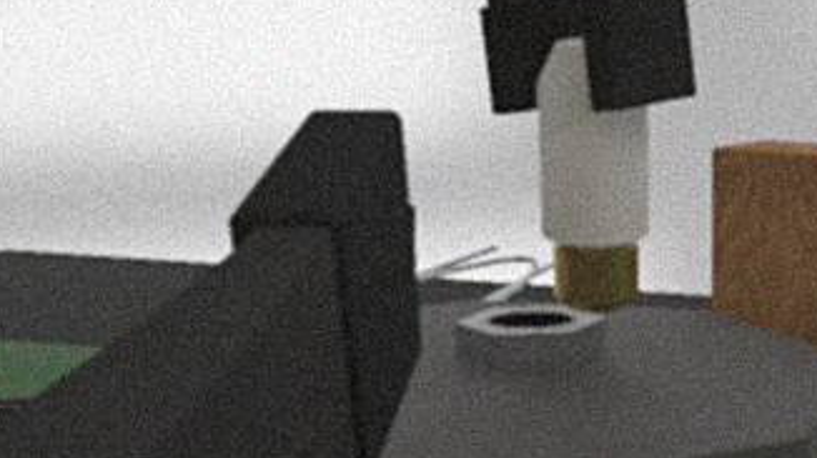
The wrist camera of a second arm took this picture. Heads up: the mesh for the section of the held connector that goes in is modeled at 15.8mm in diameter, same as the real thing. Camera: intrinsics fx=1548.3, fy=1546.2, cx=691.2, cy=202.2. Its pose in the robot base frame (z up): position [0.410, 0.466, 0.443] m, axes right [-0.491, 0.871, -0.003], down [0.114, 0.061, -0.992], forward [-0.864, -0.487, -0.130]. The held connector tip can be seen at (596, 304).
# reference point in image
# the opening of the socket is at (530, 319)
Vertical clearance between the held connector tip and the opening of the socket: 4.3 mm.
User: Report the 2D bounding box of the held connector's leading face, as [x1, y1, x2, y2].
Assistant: [567, 295, 626, 313]

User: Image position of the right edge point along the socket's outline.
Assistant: (573, 318)

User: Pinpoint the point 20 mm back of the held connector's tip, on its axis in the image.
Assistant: (595, 200)

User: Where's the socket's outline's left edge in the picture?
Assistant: (487, 320)

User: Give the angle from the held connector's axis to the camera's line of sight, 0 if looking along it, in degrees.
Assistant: 72°

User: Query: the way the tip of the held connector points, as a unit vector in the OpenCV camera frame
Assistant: [0.00, 0.97, 0.25]

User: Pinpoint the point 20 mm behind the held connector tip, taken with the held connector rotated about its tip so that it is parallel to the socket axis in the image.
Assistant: (595, 197)

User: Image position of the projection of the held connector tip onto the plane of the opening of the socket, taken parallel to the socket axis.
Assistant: (597, 326)

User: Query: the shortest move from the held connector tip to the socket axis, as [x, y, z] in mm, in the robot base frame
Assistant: [0.7, -14.7, 0.0]

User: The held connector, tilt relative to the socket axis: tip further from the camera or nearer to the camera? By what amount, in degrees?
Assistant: further, 7°

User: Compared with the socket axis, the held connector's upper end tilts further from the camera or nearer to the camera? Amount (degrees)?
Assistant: nearer, 7°

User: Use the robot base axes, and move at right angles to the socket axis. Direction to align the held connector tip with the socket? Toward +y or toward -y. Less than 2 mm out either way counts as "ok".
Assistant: -y

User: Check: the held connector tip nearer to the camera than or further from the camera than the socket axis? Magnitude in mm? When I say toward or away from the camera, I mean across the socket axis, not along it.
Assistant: Can't tell exactly from this view: probably between 14.0 mm nearer and 4.0 mm nearer. A closer look or another angle would help.

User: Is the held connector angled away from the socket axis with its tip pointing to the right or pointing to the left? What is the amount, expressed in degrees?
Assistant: right, 1°
